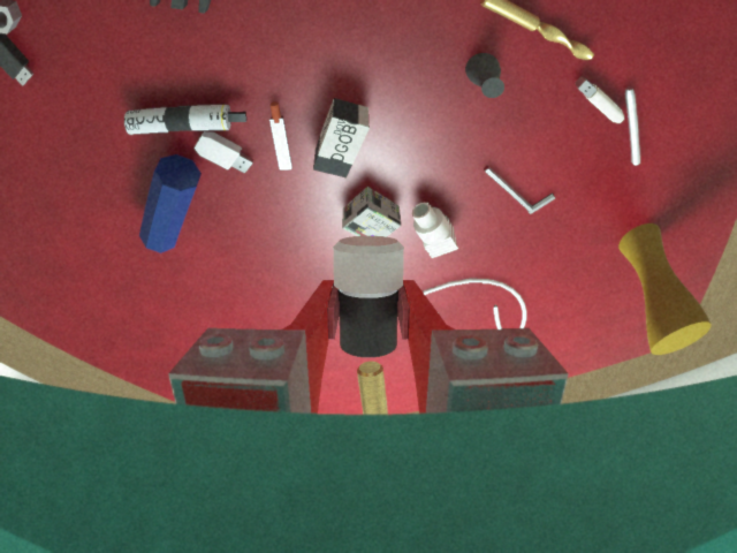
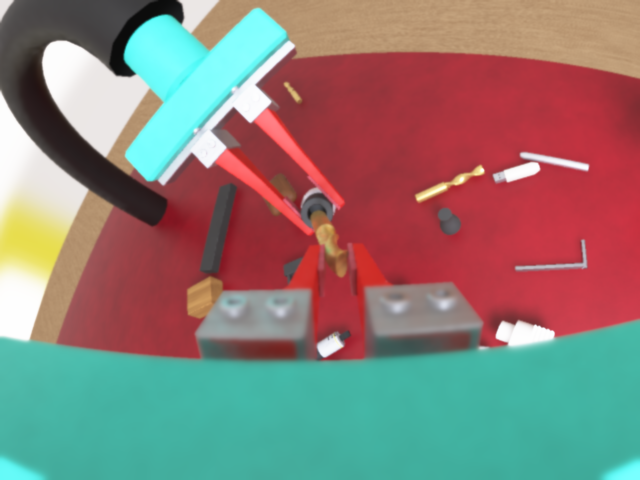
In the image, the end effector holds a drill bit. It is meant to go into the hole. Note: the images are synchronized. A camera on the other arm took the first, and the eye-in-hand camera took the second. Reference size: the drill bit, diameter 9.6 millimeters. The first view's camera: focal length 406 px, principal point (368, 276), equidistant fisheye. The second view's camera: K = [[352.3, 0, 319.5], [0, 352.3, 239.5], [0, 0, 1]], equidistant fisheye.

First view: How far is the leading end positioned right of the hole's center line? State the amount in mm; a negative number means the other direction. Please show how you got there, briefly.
Leading end at (369, 367), hole at (368, 345)
Gap along the axis ≈ 9.2 mm
Pushed straight in, it lands at (369, 343)
Its miss has a component of 1.3 px right
Scale that way ≈ 2.88 px/mm
Offset = 1.3 / 2.88 = 0.5 mm
Answer: 0.5
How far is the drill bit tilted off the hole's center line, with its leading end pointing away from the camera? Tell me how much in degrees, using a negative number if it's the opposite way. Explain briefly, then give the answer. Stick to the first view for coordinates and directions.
Leading end at (369, 367)
10 mm back along its center line: (372, 389)
If it were straight, that would be at (369, 390)
The difference has a component of 1.4 px away from the camera
At about 1.39 px/mm, that's 1.4 / 1.39 = 1.0 mm
Its rear end leans asin(1.0 / 10) = 6° that way, so its leading end points towards the camera
Answer: -6
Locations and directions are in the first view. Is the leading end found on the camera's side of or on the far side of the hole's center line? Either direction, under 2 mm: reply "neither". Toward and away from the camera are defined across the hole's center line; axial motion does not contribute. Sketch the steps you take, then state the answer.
The first view: leading end at (369, 367), hole at (368, 345)
The second view: leading end at (318, 218), hole at (316, 213)
Let g be the gap along the axis, d the offset away from the first view's camera, and s the offset to the right in the first view
s ≈ 0.4 mm
In the first view it looks 7.7 mm out along the axis: 0.91 g - 0.42 d = 7.7
In the second view it looks 1.4 mm across the axis (right is positive): 0.82 d + 0.58 s = 1.4
Solving: g = 9.1 mm, d = 1.4 mm
Answer: neither
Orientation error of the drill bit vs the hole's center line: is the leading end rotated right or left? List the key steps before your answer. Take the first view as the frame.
Leading end at (369, 367)
10 mm back along its center line: (372, 389)
If it were straight, that would be at (369, 390)
The difference has a component of 2.8 px right
At about 2.71 px/mm, that's 2.8 / 2.71 = 1.0 mm
Its rear end leans asin(1.0 / 10) = 6° that way, so its leading end points left
Answer: Left
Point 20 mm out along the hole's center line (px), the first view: (368, 394)
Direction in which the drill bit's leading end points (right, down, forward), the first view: [-0.10, -0.93, -0.36]
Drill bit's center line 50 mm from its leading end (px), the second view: (330, 243)
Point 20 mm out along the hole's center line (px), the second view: (315, 221)
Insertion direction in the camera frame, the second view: [0.03, -0.28, 0.96]
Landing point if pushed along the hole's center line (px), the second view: (319, 215)
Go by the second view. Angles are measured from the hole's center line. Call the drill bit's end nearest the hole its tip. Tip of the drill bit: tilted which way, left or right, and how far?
8° to the left
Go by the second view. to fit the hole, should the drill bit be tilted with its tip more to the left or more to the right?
right
